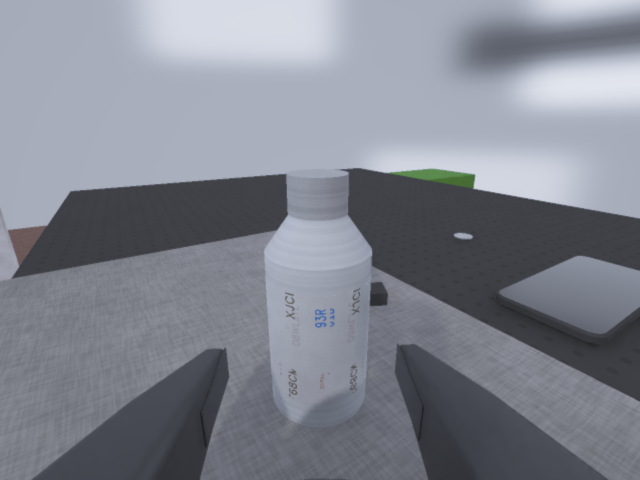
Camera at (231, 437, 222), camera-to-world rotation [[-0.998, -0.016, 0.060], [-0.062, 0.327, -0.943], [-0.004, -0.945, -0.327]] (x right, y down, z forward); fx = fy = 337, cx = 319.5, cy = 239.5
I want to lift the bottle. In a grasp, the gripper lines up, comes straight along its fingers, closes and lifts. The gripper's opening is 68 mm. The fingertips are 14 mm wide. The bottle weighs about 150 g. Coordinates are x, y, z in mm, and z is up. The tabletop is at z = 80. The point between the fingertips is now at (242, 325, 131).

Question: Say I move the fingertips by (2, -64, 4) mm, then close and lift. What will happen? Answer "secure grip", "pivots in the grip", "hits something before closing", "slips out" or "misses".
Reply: secure grip

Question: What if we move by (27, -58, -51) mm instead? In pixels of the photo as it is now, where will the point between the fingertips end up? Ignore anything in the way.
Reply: (277, 364)

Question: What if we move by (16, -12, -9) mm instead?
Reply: (280, 357)

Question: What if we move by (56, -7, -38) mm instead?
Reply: (197, 411)

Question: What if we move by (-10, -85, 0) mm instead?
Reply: (339, 273)
